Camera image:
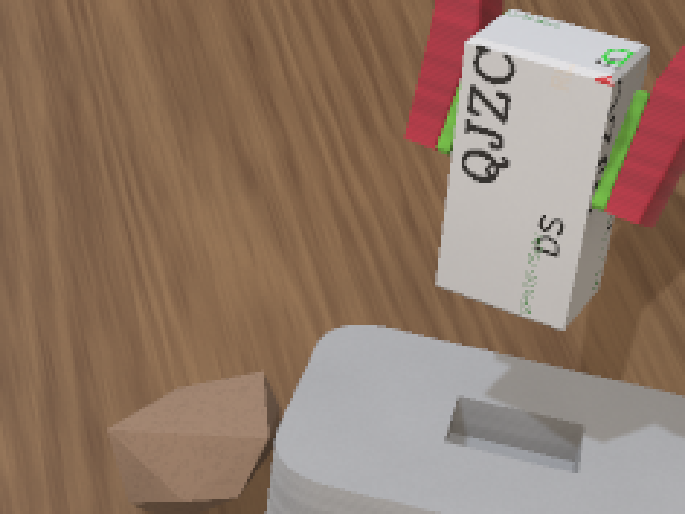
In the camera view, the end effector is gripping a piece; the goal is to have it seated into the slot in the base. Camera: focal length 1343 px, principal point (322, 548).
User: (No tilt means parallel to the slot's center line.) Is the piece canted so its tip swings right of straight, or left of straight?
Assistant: Right
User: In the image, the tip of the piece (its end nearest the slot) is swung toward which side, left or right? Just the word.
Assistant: right
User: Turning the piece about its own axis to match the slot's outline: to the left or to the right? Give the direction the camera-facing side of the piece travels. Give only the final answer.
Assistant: Right
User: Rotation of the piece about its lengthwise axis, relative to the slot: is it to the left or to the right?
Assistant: Left
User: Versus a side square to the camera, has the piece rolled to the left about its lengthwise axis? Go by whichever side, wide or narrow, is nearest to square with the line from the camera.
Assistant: Yes
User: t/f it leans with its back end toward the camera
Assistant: true
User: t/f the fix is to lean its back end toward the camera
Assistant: false
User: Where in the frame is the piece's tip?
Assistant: (516, 291)
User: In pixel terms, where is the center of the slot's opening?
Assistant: (516, 433)
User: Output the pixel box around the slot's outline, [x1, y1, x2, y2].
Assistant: [444, 395, 585, 473]
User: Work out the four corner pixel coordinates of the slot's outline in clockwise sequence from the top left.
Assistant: (457, 395), (585, 425), (577, 473), (444, 441)
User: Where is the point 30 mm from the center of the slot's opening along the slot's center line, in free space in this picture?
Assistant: (561, 263)
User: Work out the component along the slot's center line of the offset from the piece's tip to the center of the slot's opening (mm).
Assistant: 24.0 mm
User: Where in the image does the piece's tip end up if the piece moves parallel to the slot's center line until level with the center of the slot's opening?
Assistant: (483, 426)
